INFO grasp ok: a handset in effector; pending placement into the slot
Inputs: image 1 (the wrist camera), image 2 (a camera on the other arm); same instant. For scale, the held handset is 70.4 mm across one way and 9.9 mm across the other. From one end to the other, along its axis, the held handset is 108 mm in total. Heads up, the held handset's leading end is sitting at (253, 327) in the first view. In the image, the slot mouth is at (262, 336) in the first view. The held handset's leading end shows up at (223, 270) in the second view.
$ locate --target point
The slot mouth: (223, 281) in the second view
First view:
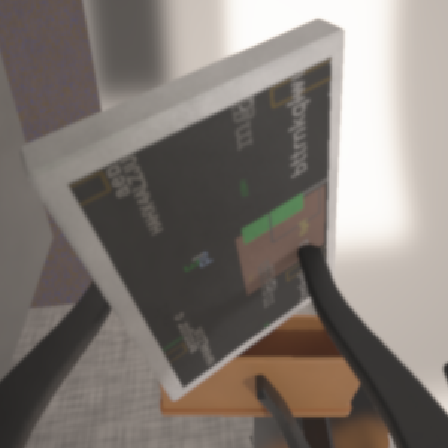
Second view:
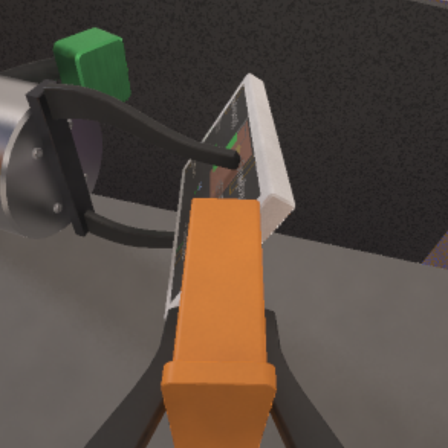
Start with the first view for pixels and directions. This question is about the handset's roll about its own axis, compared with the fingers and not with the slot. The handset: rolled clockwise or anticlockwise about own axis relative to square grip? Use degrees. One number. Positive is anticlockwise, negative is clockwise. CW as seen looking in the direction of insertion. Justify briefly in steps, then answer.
Across its tip, its midline runs from (168, 388) to (325, 275)
Square in the fingers, that would run from (160, 334) to (349, 320)
So it's rolled about 31° anticlockwise
Answer: 31
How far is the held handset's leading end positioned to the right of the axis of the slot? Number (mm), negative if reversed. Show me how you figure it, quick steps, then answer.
Tip at (253, 327), slot at (262, 336)
Gap along the axis ≈ 7.0 mm
Pushed straight in, it lands at (251, 336)
Its miss has a component of 10.4 px to the left
Scale that way ≈ 2.71 px/mm
Offset = 10.4 / 2.71 = 3.8 mm
Answer: -3.8
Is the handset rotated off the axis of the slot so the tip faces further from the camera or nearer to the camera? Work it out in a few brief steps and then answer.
Tip at (253, 327)
50 mm back along its center line: (235, 248)
If it were straight, that would be at (264, 240)
The difference has a component of 11.1 px nearer to the camera
At about 2.88 px/mm, that's 11.1 / 2.88 = 3.9 mm
Its rear end leans asin(3.9 / 50) = 4° that way, so its tip points further from the camera
Answer: further
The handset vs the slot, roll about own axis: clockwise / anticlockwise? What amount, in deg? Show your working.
Across its tip, its midline runs from (168, 388) to (325, 275)
Matched to the slot, that would run from (160, 334) to (349, 320)
So it's rolled about 31° anticlockwise
Answer: 31 deg anticlockwise
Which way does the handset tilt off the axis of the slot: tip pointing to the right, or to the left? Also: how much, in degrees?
9 deg right
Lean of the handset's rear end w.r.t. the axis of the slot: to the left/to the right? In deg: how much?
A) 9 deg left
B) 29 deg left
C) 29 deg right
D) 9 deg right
A
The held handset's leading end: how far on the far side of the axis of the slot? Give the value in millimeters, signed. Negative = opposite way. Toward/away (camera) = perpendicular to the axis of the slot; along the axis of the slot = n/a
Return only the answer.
-0.9
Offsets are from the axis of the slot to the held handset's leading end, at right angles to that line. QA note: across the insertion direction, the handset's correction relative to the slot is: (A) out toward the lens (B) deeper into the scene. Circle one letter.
B
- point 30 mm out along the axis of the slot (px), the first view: (269, 292)
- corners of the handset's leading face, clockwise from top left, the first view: (163, 376), (317, 267), (332, 283), (174, 400)
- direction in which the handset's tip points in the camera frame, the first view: [0.14, 0.77, 0.62]
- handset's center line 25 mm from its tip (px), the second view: (222, 223)
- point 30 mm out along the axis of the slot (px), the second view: (225, 213)
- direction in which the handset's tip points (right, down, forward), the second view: [0.05, 0.57, -0.82]
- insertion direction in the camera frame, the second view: [0.00, 0.70, -0.71]
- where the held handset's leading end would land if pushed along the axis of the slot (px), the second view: (222, 288)
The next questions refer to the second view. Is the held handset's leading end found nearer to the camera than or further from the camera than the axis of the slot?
further
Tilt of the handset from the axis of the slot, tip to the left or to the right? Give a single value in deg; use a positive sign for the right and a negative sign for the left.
2
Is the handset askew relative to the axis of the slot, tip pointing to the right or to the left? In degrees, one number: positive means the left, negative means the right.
-2
